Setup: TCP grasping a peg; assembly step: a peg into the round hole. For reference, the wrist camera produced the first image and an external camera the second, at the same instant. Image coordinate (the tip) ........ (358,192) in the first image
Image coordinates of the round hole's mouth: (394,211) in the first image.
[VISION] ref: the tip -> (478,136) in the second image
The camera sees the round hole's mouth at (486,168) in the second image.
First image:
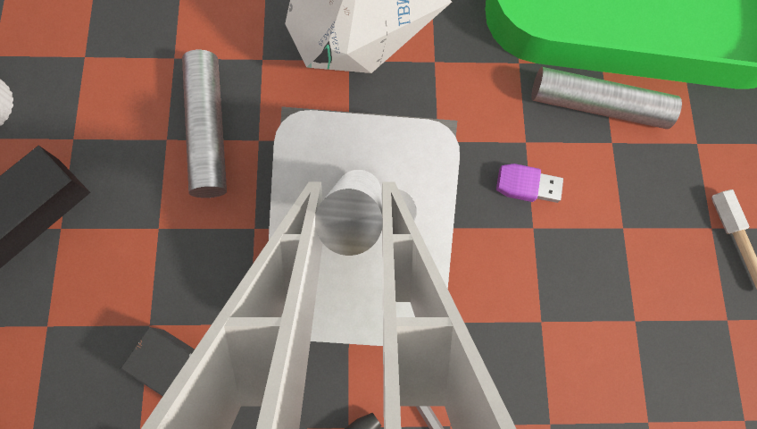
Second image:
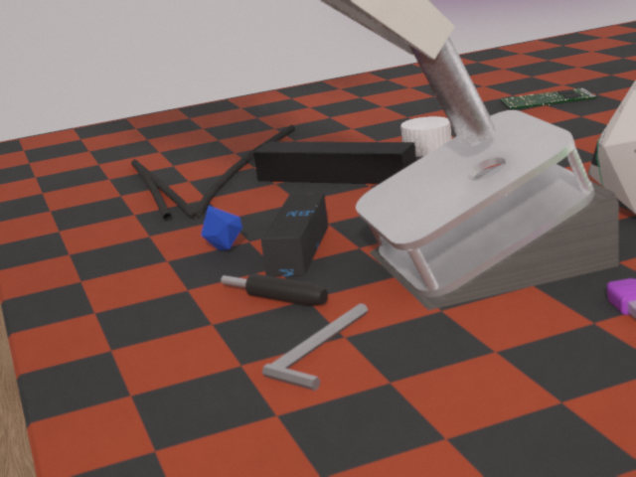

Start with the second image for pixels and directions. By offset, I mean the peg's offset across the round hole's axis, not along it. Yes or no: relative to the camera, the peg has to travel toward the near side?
Yes
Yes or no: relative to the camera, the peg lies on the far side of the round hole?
Yes
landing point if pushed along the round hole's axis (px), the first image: (359,190)
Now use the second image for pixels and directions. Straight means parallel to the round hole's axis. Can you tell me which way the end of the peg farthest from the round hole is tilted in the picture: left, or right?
Left
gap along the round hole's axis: 9.4 mm
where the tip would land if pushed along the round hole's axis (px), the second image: (486,152)
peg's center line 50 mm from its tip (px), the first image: (352,210)
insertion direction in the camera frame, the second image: [0.45, 0.79, 0.41]
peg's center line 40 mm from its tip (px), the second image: (440,62)
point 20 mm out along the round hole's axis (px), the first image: (396,217)
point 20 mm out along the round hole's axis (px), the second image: (469,131)
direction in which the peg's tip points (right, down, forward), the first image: [0.00, -0.15, 0.99]
